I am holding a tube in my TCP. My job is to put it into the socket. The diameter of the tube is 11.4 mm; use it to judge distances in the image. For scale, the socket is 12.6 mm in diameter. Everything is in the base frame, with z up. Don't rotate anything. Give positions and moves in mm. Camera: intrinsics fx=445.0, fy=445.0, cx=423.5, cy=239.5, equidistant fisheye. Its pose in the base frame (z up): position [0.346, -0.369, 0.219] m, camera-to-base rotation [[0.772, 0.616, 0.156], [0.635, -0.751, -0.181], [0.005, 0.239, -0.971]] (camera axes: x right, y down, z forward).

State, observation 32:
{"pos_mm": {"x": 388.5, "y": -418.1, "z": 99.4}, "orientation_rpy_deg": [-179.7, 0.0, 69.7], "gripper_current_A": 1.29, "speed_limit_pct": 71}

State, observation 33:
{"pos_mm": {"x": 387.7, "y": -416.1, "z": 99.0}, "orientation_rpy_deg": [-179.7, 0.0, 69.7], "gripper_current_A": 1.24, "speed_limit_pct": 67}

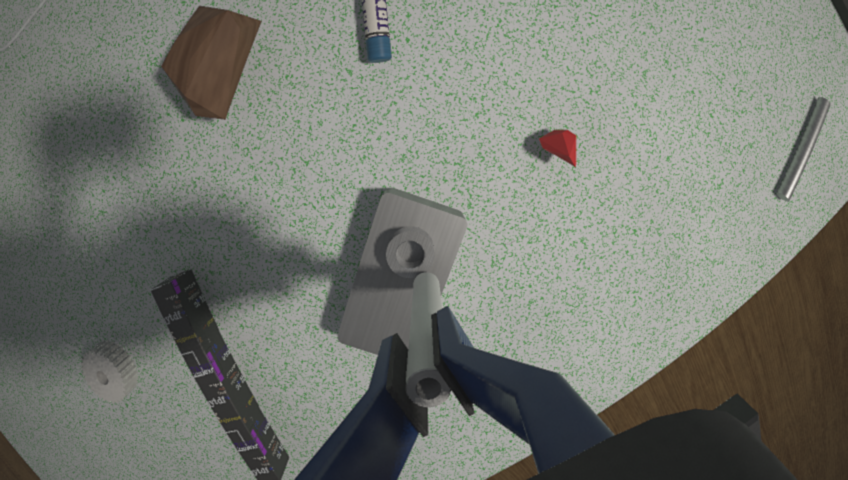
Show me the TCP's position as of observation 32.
{"x": 388.5, "y": -418.1, "z": 99.4}
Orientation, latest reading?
[-179.7, 0.0, 69.7]
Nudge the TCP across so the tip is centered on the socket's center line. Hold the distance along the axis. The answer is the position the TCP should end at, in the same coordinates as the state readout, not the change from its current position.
{"x": 374.1, "y": -410.6, "z": 99.0}
